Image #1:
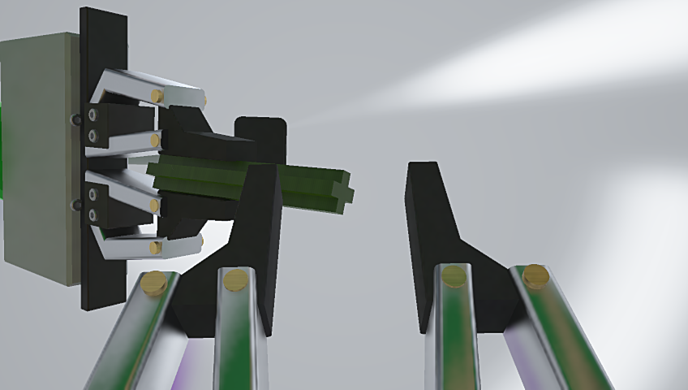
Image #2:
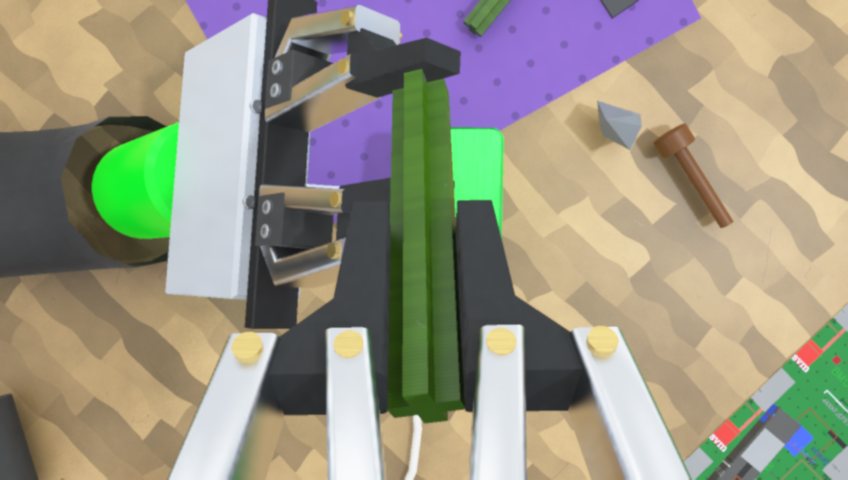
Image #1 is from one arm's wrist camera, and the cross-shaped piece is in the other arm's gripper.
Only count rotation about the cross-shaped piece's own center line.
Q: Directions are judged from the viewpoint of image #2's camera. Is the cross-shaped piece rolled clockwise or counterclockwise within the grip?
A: Counterclockwise

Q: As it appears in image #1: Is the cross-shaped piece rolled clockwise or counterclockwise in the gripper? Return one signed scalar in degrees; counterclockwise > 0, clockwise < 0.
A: -16

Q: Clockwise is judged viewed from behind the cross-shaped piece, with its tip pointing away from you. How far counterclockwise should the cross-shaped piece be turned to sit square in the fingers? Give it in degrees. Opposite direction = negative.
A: -16

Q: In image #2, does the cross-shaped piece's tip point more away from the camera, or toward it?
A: Away

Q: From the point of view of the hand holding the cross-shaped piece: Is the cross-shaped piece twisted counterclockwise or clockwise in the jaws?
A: Counterclockwise
